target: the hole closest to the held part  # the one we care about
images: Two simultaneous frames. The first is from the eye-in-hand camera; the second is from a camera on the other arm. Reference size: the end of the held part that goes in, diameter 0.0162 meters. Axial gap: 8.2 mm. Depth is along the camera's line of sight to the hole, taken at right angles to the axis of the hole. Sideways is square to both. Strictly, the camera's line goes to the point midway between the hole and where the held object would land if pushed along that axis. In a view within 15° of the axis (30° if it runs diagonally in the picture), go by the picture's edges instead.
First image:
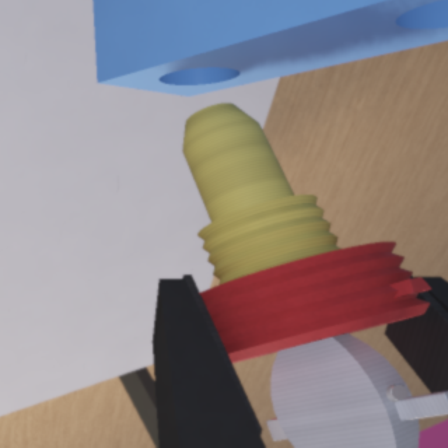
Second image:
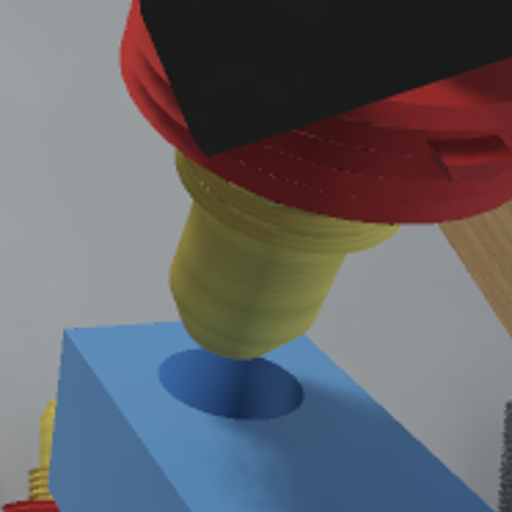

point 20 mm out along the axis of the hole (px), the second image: [258, 225]
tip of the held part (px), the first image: [210, 115]
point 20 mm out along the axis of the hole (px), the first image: [208, 172]

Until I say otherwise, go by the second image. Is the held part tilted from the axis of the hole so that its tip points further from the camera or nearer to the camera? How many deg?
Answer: further, 18.3 deg

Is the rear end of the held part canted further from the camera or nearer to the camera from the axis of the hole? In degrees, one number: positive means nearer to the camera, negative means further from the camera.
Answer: 18.3

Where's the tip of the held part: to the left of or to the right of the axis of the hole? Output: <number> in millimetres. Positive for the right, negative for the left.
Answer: -1.2
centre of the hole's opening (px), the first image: [198, 77]
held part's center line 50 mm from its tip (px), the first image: [328, 378]
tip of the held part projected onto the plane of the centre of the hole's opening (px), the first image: [206, 77]
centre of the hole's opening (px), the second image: [229, 382]

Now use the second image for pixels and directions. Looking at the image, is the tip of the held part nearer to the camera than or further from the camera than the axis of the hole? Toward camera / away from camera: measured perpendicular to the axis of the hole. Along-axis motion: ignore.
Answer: nearer

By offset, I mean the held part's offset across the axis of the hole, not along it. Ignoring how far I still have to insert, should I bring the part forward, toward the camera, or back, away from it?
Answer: I should bring it back.

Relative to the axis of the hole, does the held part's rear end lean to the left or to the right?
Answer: right
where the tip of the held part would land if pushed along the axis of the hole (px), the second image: [218, 385]
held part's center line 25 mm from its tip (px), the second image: [298, 153]
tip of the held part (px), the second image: [228, 323]
